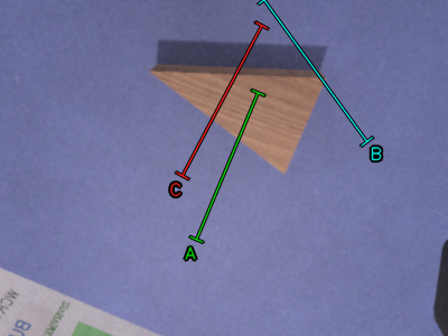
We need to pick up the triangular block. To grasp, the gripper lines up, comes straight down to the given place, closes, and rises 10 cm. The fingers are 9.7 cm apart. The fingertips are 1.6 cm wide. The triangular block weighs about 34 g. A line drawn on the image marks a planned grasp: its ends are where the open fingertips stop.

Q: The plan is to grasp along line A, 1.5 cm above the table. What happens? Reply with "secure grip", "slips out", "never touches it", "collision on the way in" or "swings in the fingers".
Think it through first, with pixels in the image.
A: Open fingertips: [196, 239] and [258, 92]
Way in: a finger hits the triangular block at [269, 99].
Answer: collision on the way in
